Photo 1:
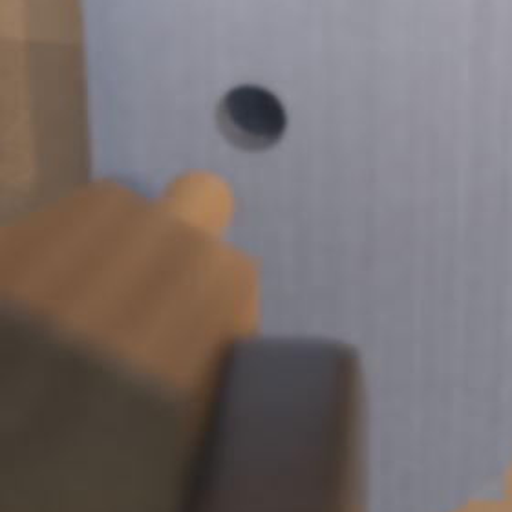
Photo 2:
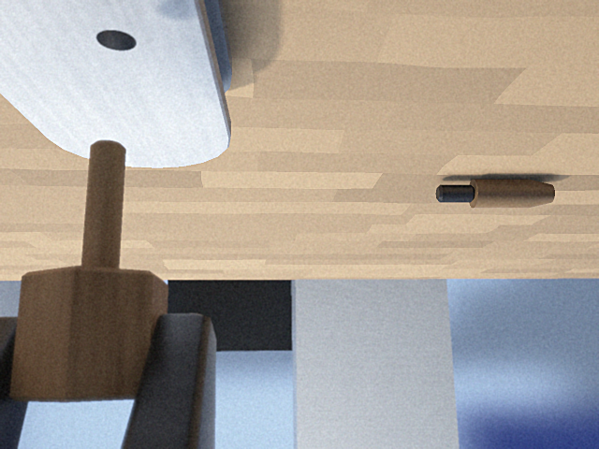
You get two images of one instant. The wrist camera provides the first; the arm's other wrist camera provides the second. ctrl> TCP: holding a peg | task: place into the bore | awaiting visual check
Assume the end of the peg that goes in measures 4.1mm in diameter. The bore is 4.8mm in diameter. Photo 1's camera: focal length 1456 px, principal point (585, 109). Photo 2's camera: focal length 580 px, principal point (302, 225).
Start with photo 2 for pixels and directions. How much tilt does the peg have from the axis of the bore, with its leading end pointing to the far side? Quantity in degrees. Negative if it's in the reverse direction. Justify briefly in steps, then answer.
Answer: If it were straight, the peg would be seen about 69° from end-on
It's seen about 69° from end-on
Its rear end leans 69 - 69 = 0°
Final answer: 0
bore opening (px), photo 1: (251, 118)
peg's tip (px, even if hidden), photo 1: (199, 200)
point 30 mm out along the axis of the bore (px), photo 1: (113, 325)
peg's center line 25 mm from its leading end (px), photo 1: (49, 428)
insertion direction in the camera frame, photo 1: [0.00, -0.32, 0.95]
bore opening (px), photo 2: (116, 40)
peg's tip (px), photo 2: (108, 144)
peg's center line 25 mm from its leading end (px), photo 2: (93, 362)
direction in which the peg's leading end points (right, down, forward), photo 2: [-0.02, -0.97, 0.23]
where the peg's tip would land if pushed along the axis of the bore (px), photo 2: (115, 39)
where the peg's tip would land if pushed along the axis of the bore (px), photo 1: (251, 122)
